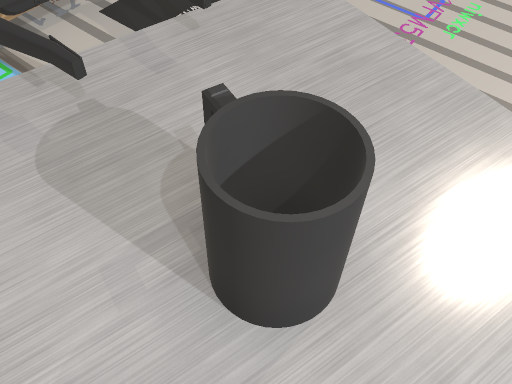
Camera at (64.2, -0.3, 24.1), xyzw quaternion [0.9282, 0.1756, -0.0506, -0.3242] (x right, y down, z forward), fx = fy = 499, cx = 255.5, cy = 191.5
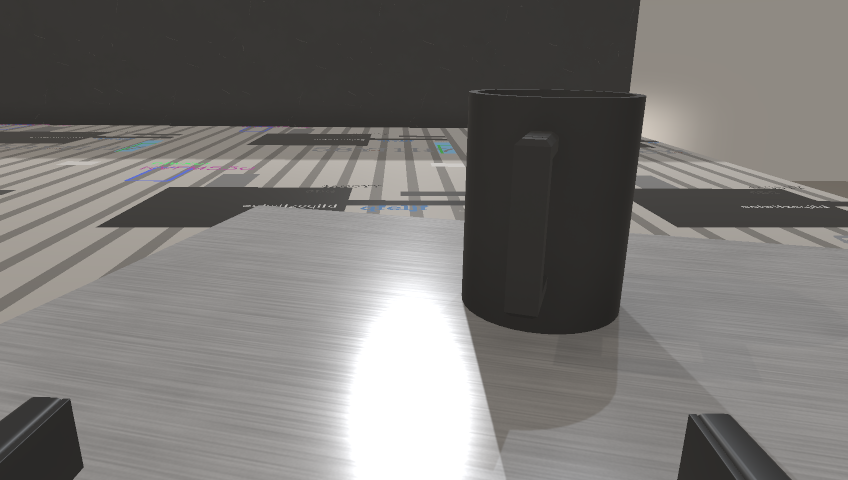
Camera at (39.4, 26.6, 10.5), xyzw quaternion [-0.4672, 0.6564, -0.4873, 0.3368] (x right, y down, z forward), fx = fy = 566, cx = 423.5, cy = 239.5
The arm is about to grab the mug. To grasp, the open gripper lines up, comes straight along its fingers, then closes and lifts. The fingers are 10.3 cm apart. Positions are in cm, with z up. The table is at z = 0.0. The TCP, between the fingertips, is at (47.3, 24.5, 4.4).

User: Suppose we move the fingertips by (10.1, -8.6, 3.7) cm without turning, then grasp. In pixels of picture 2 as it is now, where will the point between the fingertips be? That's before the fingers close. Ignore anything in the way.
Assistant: (533, 136)

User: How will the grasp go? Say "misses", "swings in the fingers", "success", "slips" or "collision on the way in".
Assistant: success
